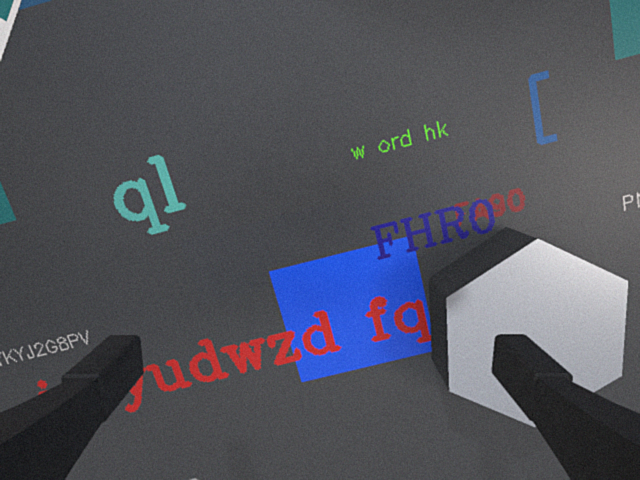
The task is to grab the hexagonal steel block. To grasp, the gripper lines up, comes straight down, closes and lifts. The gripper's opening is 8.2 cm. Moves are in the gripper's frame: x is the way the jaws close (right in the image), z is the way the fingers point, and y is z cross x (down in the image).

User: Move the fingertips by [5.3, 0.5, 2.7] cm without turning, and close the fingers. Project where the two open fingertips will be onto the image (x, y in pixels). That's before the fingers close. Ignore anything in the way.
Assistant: [355, 325] and [623, 325]

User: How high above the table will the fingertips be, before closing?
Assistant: 1.4 cm

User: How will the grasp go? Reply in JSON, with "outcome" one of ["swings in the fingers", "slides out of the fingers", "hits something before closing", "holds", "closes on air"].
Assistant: {"outcome": "holds"}
